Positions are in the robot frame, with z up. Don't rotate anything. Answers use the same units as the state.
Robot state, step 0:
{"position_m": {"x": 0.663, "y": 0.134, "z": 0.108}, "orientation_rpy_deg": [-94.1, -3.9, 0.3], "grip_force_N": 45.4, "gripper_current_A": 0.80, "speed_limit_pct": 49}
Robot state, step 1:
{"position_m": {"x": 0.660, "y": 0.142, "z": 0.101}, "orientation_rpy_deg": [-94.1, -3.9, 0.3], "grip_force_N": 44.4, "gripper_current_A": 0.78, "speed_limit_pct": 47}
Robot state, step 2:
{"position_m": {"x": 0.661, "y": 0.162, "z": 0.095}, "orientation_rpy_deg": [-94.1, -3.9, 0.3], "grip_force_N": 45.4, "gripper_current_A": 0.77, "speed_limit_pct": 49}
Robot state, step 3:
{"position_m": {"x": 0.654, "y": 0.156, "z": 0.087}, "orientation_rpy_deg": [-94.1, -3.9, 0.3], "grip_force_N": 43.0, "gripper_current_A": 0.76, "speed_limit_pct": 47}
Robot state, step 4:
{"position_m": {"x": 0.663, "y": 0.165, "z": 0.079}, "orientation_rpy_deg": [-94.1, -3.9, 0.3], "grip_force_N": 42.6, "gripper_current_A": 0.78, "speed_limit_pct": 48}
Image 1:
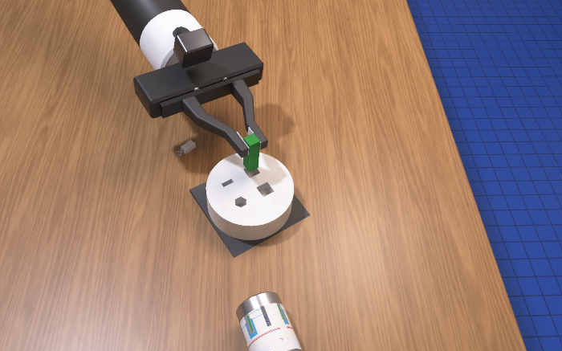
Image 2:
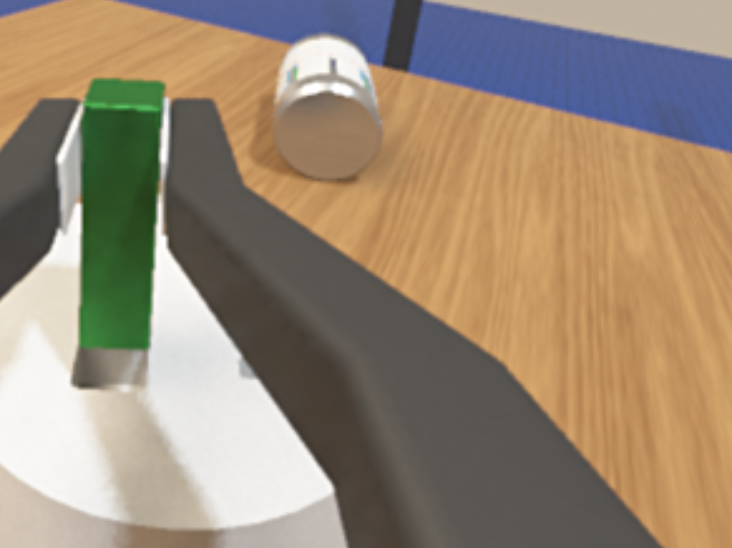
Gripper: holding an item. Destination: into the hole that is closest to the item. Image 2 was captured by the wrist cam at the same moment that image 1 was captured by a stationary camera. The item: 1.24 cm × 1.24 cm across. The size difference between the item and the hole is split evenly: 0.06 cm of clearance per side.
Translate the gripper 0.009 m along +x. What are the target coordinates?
{"x": 0.672, "y": 0.165, "z": 0.079}
